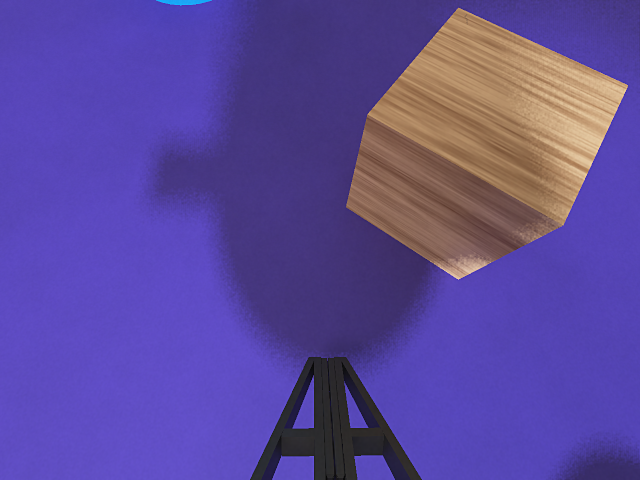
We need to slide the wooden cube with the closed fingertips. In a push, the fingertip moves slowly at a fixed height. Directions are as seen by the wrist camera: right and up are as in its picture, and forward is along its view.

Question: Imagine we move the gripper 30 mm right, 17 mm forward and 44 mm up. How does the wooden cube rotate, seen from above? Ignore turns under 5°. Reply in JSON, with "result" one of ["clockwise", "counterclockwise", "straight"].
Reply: {"result": "straight"}

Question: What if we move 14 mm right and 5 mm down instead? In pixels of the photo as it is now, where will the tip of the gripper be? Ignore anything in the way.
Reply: [374, 382]
